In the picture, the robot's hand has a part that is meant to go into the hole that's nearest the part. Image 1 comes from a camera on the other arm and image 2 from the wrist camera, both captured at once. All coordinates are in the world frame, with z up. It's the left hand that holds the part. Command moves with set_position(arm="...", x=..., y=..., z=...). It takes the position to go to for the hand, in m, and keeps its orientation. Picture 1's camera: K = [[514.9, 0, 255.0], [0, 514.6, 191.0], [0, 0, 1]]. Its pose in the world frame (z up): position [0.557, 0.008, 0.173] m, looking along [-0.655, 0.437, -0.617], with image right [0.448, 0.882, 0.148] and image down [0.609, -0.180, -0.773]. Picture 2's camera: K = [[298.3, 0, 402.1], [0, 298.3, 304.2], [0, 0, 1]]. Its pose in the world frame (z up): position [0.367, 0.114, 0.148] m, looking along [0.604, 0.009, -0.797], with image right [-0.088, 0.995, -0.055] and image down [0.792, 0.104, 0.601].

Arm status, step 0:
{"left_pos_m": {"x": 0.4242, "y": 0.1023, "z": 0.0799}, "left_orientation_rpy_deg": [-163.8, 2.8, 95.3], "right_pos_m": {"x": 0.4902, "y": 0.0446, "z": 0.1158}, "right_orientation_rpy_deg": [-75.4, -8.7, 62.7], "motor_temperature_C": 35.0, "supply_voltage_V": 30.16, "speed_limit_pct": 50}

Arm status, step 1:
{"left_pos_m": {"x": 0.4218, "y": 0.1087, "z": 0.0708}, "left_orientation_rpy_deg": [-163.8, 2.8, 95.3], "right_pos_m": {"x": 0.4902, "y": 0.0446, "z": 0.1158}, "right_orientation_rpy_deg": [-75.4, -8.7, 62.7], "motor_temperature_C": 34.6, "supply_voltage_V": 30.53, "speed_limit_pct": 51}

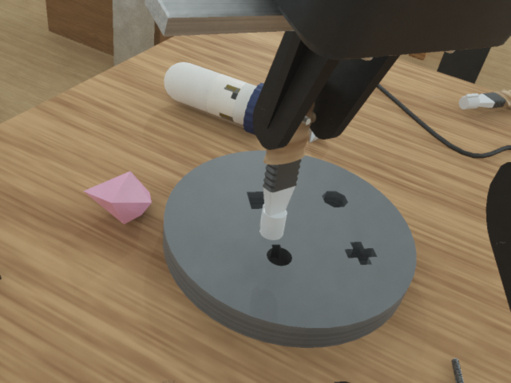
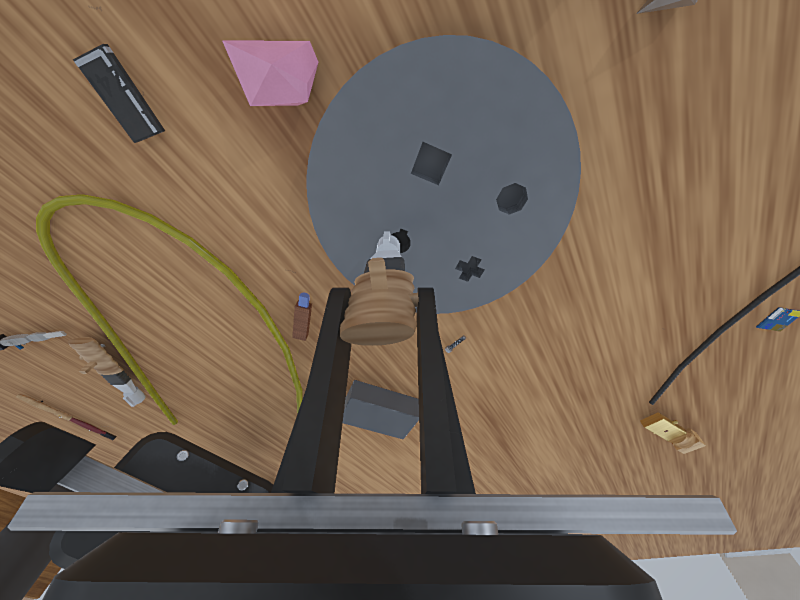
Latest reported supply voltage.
30.53 V

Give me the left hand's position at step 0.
{"x": 0.4242, "y": 0.1023, "z": 0.0799}

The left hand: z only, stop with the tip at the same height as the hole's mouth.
set_position(arm="left", x=0.4218, y=0.1087, z=0.0591)
